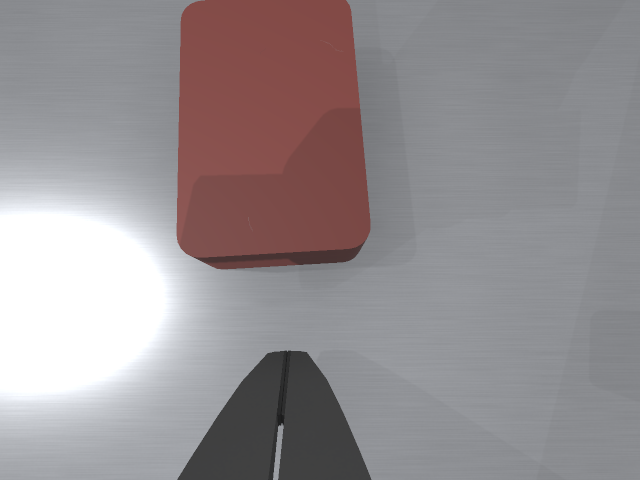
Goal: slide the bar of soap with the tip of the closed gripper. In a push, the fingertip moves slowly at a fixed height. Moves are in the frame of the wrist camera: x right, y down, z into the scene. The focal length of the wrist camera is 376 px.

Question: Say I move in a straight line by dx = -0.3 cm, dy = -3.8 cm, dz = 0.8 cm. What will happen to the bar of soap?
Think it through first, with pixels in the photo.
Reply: The push goes from (287, 355) to (280, 233).
In the photo, it goes mostly up.
The center of mass is at (274, 135). Projected to the push's height, it's at (272, 127).
The push's line passes through the center of mass.
Pushing up, through the center of mass, slides it with almost no turn.
Answer: It slides along with almost no turn.
